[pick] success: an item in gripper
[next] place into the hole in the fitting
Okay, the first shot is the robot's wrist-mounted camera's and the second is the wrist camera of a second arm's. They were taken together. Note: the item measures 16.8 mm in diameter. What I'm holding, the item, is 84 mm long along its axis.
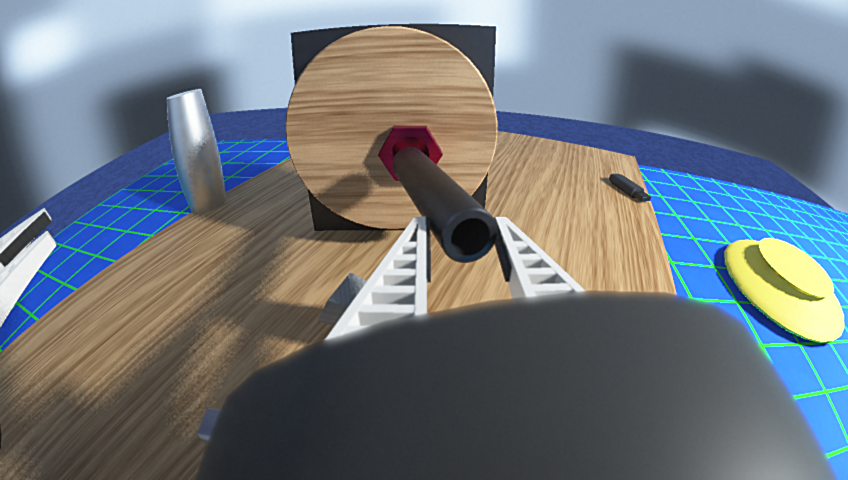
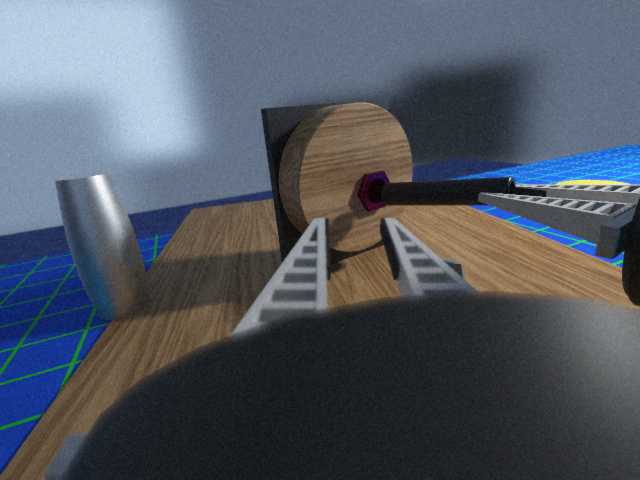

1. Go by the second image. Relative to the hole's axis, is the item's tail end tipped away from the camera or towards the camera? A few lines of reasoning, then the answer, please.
Leading end at x=387, y=194
50 mm back along its center line: x=453, y=192
If it were straight, that would be at x=443, y=204
The difference has a component of 8.9 px away from the camera
At about 0.95 px/mm, that's 8.9 / 0.95 = 9.4 mm
Its tail end leans asin(9.4 / 50) = 11° that way, so its leading end points towards the camera
=> Away
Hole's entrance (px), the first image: x=410, y=155
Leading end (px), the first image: x=409, y=164
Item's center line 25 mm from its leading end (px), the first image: x=421, y=178
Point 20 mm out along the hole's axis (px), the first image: x=408, y=169
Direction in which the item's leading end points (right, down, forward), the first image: [-0.24, -0.43, 0.87]
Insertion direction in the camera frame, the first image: [0.00, -0.53, 0.85]
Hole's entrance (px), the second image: x=377, y=191
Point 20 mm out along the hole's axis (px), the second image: x=396, y=194
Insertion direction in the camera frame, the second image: [-0.55, -0.24, 0.80]
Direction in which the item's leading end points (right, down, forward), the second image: [-0.72, -0.07, 0.69]
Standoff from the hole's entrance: 11.3 mm
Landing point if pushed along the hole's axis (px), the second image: x=377, y=192
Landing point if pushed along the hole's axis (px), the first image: x=410, y=156
